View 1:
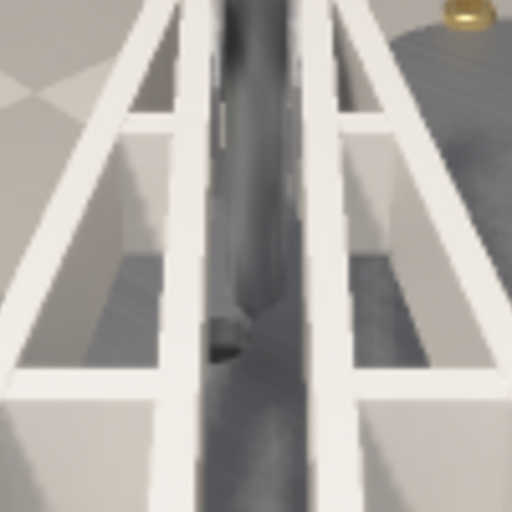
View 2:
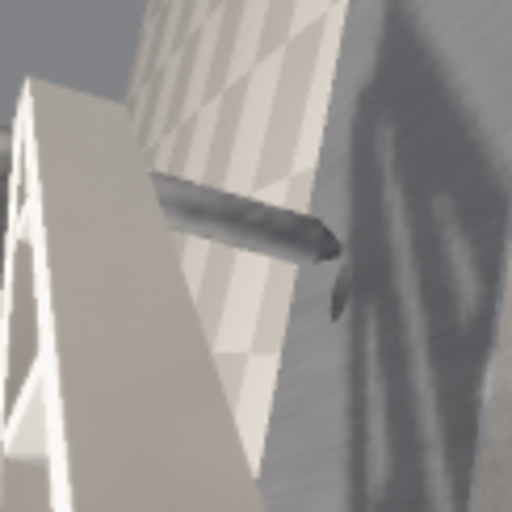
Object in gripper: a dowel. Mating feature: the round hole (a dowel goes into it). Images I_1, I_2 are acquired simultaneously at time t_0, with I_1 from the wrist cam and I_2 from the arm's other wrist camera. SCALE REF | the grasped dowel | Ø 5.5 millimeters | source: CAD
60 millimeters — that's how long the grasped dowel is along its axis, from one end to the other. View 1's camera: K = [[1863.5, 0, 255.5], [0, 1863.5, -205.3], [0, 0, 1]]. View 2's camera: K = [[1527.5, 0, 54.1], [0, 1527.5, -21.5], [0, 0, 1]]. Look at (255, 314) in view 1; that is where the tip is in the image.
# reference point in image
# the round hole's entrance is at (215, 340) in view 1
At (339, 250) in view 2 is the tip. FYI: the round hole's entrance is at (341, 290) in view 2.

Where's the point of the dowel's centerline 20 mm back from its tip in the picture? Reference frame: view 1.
(255, 143)

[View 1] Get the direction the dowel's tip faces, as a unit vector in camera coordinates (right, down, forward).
[0.00, 0.89, 0.46]

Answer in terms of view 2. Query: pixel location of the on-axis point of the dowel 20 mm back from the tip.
(166, 200)

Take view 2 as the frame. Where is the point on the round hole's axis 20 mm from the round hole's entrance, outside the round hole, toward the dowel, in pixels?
(164, 241)

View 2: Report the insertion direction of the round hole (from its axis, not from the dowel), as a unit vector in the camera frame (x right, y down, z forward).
[0.96, 0.28, 0.03]

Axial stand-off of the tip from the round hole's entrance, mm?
1.5 mm

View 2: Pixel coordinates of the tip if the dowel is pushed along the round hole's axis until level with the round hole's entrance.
(352, 254)

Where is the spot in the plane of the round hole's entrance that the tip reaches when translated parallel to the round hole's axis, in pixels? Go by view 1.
(257, 327)

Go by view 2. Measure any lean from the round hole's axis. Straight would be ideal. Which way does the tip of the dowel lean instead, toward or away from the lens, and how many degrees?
Away from the lens, 7.1°

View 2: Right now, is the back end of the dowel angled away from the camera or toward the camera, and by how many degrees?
Toward the camera, 7.1 degrees

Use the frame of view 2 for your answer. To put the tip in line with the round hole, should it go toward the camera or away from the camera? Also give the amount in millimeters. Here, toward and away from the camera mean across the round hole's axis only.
0.9 mm away

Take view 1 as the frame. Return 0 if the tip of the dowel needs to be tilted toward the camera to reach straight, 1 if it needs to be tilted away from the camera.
0

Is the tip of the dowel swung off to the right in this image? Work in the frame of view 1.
No.

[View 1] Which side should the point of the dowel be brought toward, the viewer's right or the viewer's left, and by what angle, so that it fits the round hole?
The viewer's right, 3.6°
